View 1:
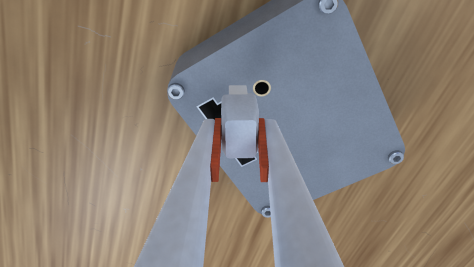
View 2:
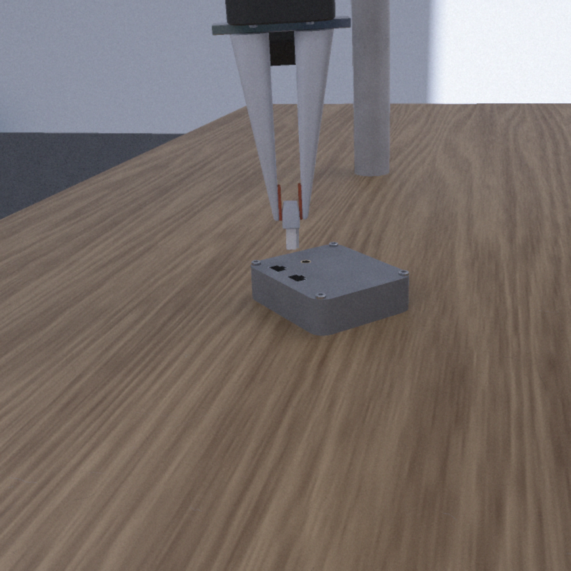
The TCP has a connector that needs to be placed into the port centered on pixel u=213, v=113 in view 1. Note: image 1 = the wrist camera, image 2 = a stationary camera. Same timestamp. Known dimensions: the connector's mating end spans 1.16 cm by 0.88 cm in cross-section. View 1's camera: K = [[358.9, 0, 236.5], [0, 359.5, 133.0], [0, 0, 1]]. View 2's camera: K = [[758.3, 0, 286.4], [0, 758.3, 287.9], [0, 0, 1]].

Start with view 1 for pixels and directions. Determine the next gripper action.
Swing the connector's back end 5 degrees further from the camera, pivoting on its tip. Roll it 31 degrees anticlockwise, as seen from its back end. Shift the connector 0.94 cm to the left and 1.30 cm further from the camera. Then guide it straight in.
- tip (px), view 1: (237, 99)
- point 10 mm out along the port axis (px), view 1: (212, 126)
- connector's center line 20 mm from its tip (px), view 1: (239, 122)
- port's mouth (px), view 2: (277, 268)
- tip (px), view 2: (291, 247)
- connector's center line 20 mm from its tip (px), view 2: (290, 219)
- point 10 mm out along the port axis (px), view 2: (276, 254)
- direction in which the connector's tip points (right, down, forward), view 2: [0.02, 0.96, 0.27]
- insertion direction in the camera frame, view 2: [0.04, 0.93, 0.36]
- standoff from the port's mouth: 1.06 cm
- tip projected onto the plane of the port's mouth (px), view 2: (291, 262)
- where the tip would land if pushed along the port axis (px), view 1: (237, 87)
